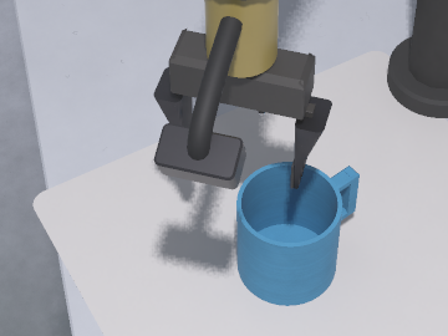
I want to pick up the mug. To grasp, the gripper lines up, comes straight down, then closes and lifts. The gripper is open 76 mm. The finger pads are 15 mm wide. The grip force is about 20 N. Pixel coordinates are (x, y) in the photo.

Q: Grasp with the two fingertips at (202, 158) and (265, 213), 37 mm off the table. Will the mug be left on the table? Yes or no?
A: No
